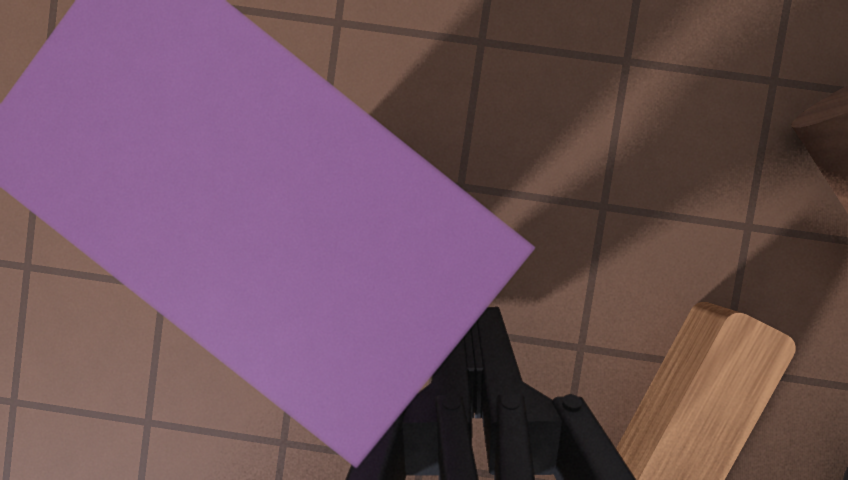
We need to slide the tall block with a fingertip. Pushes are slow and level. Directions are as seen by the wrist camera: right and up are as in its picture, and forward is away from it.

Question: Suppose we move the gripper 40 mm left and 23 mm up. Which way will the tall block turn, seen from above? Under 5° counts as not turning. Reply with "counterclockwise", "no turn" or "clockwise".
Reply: clockwise

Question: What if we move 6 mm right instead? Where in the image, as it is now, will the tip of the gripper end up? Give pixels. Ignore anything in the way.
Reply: [484, 330]
